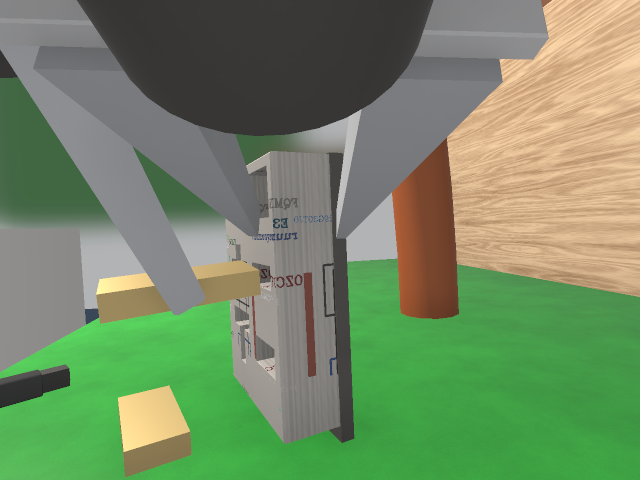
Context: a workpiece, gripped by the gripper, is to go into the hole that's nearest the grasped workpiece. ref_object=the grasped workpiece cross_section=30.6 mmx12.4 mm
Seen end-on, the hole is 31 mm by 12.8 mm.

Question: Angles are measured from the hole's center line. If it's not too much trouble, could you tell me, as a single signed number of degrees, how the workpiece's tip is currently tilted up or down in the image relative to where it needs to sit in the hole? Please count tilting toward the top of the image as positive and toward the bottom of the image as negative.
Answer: +3°
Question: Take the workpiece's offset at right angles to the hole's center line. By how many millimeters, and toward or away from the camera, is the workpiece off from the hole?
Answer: 3 mm toward the camera.
